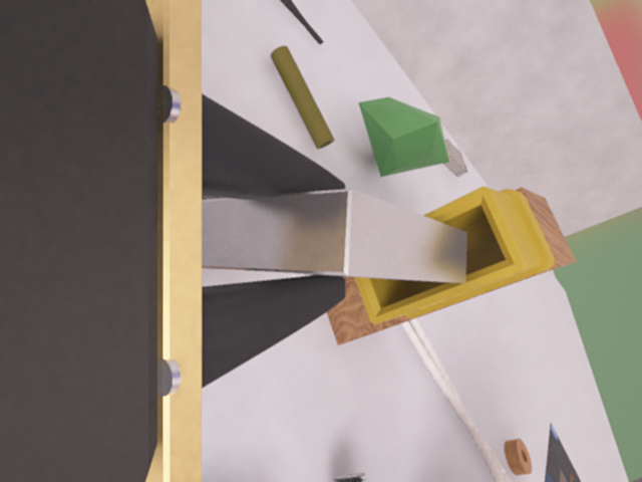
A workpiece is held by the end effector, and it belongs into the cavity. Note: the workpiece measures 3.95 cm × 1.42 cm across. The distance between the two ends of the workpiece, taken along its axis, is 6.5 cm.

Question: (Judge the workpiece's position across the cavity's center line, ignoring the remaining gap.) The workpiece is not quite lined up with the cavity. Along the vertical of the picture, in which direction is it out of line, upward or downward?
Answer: Upward

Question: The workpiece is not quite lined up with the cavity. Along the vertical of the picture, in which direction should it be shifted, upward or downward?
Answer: Downward

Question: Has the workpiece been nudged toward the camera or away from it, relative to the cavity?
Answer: Away from it

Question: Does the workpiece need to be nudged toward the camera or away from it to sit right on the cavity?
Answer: Toward it

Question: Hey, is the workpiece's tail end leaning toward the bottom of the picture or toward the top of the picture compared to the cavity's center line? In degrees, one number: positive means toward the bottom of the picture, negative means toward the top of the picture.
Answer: -5

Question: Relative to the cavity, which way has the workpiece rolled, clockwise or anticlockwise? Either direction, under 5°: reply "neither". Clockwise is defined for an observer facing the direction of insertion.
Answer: Clockwise

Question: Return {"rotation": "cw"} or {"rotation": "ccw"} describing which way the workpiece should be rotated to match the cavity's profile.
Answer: {"rotation": "ccw"}

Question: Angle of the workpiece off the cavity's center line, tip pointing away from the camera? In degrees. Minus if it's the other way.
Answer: 1

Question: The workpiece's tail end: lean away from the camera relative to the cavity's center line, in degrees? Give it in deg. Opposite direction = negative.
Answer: -1

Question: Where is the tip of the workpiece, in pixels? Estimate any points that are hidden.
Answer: (401, 256)

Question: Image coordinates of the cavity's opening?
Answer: (425, 260)

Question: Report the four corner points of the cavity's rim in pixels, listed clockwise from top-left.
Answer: (359, 260), (478, 203), (504, 260), (377, 309)

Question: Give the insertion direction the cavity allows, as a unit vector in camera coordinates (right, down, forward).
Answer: [0.58, 0.00, 0.82]

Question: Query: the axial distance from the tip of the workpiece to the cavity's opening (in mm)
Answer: 3

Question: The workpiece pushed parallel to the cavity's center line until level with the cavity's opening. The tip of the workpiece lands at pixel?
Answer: (405, 256)
